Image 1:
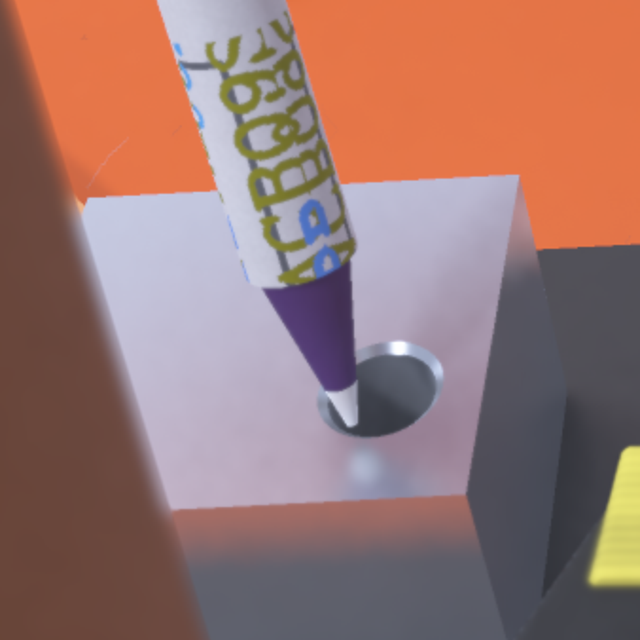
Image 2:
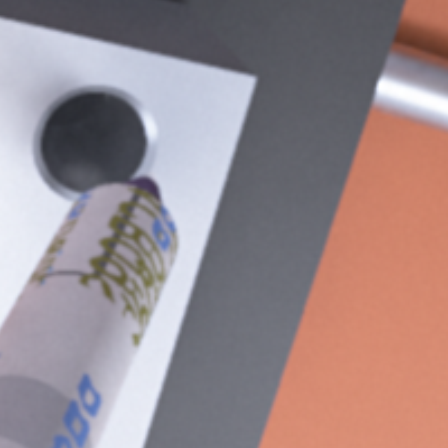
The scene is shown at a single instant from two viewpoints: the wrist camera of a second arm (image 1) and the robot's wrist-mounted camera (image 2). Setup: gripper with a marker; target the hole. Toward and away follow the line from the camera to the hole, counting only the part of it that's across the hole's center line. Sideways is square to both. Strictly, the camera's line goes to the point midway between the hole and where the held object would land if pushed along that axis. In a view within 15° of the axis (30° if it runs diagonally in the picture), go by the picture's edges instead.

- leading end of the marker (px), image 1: [352, 423]
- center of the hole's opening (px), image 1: [380, 388]
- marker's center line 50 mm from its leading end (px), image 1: [261, 128]
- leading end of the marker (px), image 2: [150, 176]
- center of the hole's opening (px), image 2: [94, 145]
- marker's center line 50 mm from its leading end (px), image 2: [92, 293]
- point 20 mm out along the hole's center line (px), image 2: [113, 182]
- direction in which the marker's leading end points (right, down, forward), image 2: [0.31, -0.32, 0.90]
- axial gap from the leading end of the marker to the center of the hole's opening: 2.9 mm
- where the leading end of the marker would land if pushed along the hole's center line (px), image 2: [147, 171]
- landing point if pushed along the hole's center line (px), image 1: [356, 435]

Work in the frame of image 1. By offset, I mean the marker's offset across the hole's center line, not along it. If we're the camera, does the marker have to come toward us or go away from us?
away from us

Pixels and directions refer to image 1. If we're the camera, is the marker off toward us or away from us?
toward us

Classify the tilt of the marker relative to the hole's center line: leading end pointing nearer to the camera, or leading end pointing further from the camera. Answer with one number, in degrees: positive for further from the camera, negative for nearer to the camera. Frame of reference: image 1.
-18

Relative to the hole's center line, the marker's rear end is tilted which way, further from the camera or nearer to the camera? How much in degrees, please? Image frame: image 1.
further, 18°
